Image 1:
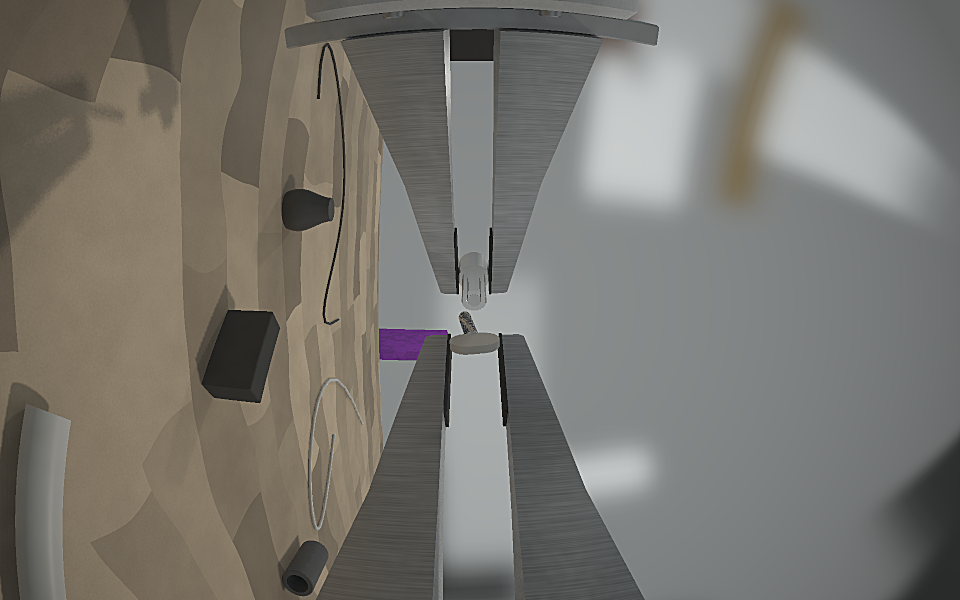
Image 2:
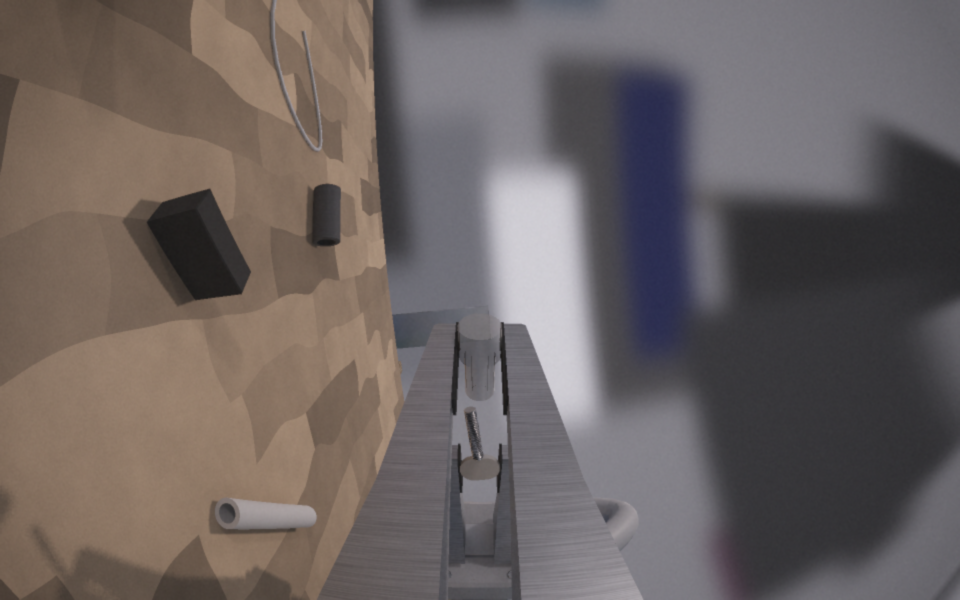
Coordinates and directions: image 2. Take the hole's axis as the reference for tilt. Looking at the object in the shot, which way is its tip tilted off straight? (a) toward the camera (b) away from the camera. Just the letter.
b
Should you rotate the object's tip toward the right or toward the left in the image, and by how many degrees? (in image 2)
Toward the right, 7°
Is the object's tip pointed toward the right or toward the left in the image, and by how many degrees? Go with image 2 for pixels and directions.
Toward the left, 7°
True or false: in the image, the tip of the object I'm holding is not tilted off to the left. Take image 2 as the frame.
False
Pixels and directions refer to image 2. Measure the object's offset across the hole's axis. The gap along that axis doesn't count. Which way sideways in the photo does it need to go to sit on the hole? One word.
right
